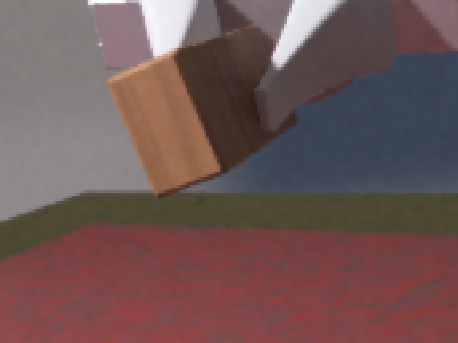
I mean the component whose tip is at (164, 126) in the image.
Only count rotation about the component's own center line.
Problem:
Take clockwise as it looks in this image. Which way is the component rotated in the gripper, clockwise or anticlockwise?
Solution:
anticlockwise
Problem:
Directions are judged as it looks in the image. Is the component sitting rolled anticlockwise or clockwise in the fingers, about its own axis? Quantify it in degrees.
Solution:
anticlockwise, 20°
